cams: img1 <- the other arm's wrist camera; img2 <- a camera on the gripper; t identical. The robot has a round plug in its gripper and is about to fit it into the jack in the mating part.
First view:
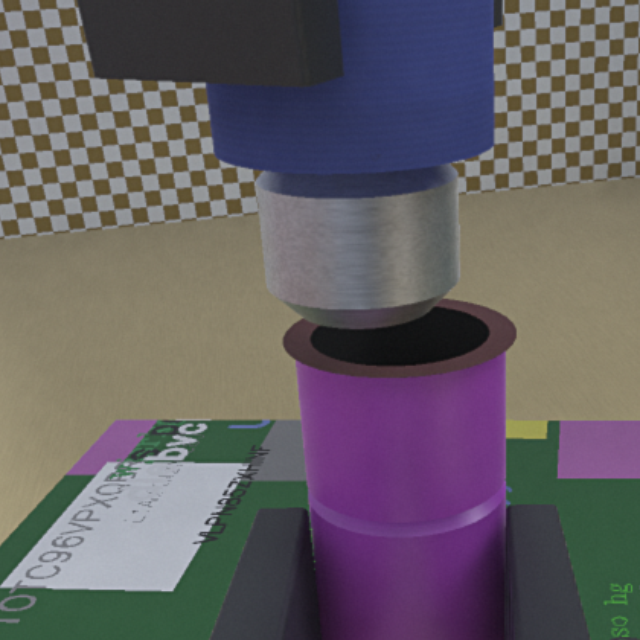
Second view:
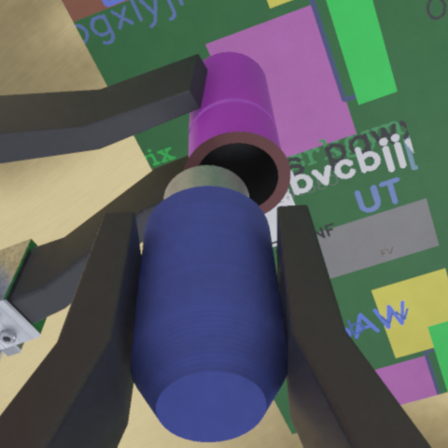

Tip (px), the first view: (365, 306)
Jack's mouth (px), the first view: (400, 333)
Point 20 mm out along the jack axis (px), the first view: (389, 117)
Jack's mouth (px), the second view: (237, 178)
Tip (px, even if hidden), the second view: (206, 194)
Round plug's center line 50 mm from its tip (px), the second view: (211, 403)
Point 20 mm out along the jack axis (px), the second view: (243, 239)
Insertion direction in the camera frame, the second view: [-0.06, -0.54, 0.84]
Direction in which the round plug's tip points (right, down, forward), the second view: [-0.06, -0.54, 0.84]
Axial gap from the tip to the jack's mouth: 5 mm
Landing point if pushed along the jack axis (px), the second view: (206, 180)
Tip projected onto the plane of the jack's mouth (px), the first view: (368, 356)

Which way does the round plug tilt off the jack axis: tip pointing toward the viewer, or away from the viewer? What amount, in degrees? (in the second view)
0°

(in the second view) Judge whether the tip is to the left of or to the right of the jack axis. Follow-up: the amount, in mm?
Left, 6 mm

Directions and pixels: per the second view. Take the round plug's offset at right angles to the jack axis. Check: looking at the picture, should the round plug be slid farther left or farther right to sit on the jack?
Farther right

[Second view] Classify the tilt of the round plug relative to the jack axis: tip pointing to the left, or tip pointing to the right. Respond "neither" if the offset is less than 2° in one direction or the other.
neither

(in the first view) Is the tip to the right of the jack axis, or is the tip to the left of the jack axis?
Left

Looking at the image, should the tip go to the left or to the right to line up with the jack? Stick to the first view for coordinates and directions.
Right
